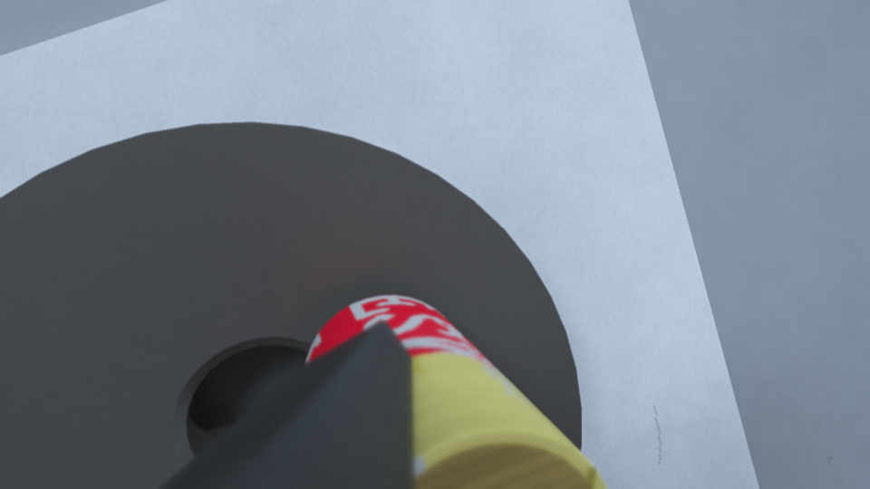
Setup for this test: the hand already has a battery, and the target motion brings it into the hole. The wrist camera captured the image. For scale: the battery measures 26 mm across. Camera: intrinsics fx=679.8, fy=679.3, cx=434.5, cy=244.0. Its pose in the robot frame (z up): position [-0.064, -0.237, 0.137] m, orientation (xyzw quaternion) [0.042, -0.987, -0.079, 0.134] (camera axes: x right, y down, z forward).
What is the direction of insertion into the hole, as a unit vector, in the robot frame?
[0.00, 0.00, -1.00]
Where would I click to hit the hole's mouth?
[270, 425]
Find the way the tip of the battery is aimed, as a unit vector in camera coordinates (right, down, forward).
[-0.26, -0.17, 0.95]
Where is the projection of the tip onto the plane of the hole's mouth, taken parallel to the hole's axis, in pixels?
[377, 358]
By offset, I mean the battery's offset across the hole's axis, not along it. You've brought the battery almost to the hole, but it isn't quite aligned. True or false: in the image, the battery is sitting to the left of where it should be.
False
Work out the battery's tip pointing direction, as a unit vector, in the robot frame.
[0.00, 0.00, -1.00]
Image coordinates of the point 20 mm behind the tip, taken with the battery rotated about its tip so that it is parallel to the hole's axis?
[414, 425]
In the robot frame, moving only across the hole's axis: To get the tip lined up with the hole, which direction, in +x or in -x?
+x
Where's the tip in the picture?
[385, 373]
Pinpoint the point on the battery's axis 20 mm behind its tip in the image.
[414, 425]
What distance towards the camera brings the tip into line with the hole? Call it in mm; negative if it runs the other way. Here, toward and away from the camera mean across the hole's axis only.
-5.7
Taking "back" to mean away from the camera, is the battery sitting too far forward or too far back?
too far forward
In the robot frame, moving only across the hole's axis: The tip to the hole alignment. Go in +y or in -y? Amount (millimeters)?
11.9 mm +y
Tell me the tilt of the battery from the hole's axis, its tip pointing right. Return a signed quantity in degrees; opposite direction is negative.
0
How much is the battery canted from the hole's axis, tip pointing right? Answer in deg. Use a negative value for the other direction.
0
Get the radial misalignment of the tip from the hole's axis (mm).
20.8
